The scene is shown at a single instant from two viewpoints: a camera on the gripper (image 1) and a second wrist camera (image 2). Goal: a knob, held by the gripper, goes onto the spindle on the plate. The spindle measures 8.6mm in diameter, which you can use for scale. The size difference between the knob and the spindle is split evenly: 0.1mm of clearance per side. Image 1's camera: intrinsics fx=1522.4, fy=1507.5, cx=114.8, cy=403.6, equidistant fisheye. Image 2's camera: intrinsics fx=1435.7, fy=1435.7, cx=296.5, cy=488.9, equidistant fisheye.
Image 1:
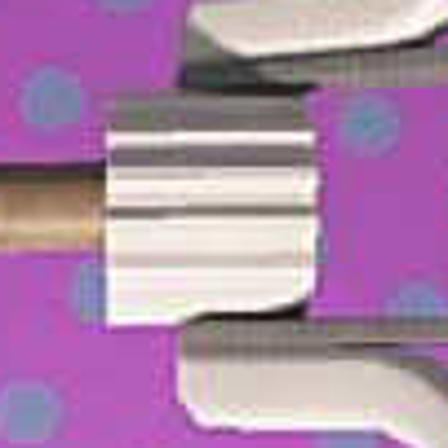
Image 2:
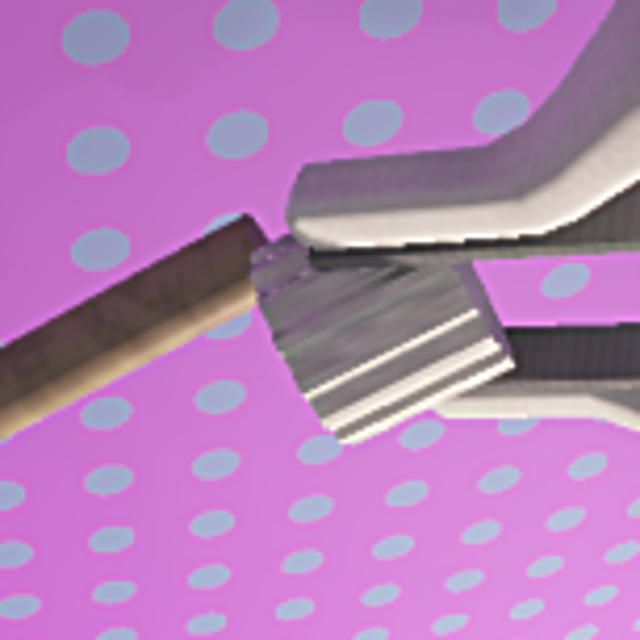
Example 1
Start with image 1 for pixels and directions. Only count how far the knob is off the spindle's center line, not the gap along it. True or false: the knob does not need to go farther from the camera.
False
